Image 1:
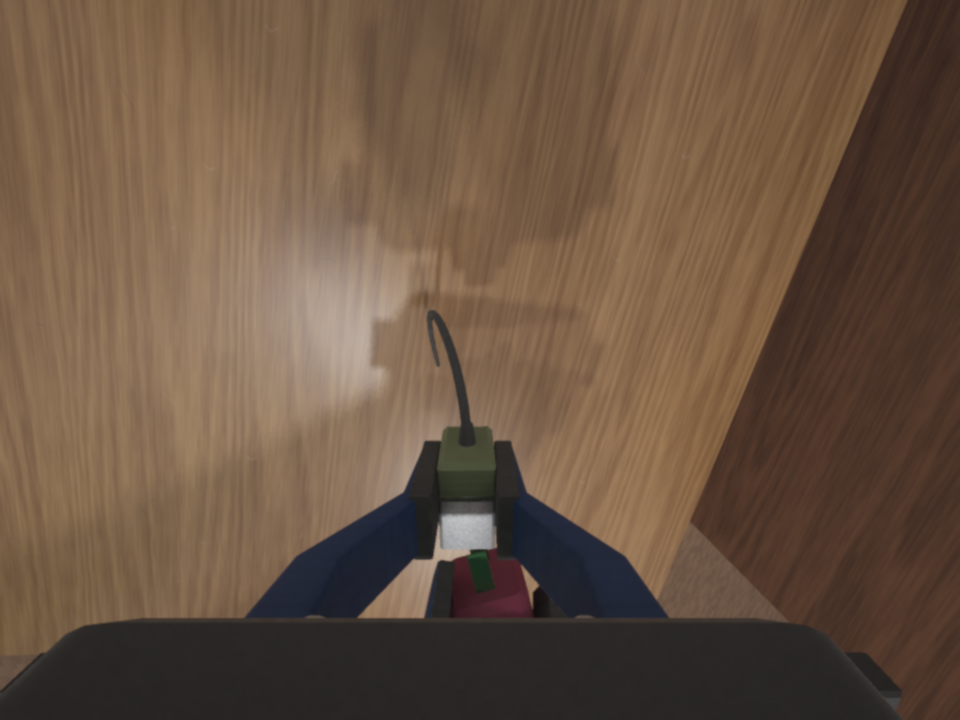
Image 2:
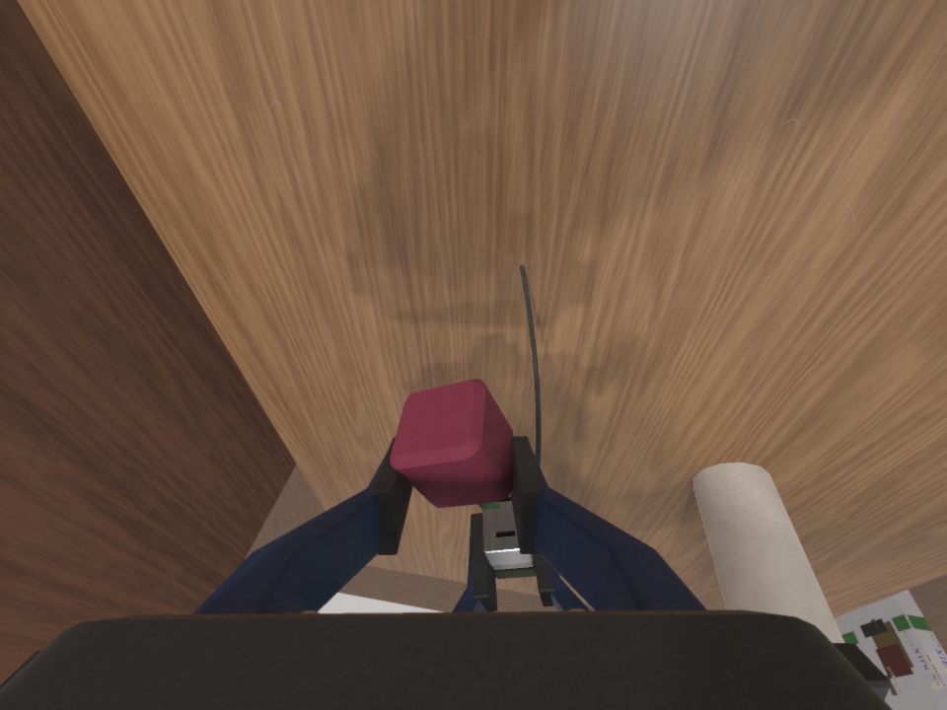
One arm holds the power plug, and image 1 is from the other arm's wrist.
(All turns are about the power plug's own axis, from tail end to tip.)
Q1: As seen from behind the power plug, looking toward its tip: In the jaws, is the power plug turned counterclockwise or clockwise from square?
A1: Clockwise
